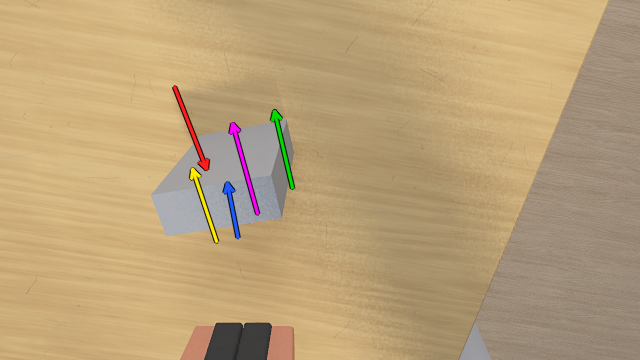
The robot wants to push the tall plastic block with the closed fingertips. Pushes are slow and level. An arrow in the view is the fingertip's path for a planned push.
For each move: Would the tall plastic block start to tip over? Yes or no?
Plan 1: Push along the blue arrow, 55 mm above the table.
Yes
